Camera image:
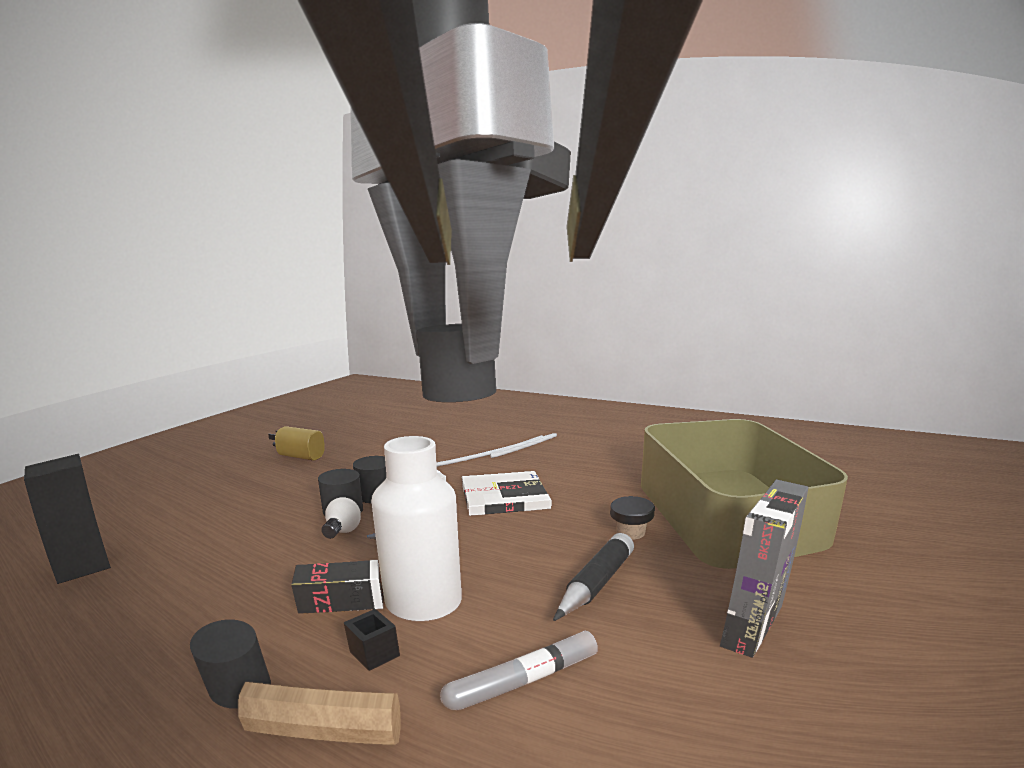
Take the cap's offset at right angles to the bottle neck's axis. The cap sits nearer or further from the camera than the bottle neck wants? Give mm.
Nearer, 33.9 mm.
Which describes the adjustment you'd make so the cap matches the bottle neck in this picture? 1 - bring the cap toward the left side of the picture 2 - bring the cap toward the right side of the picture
1
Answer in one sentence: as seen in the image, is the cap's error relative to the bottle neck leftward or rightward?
Its error is rightward.
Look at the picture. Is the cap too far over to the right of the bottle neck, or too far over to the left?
right
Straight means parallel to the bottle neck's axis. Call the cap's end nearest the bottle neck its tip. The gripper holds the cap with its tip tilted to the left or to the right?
The tip is tilted to the right.
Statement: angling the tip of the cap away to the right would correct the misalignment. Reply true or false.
false
